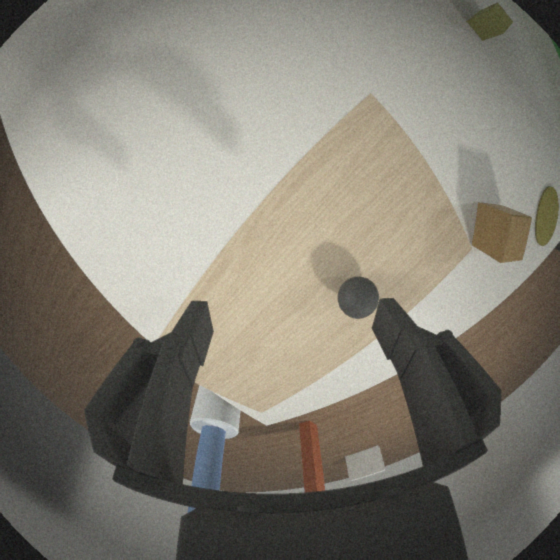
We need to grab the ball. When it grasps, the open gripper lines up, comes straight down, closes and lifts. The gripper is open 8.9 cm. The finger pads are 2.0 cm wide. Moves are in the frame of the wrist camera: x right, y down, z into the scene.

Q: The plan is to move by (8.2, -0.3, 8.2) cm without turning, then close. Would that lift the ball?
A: Yes.

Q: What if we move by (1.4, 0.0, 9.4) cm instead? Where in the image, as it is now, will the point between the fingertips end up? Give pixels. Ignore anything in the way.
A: (304, 300)

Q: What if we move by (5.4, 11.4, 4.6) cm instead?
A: (351, 431)

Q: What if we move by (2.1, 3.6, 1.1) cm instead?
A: (328, 371)

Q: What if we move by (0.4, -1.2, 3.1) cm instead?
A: (297, 291)
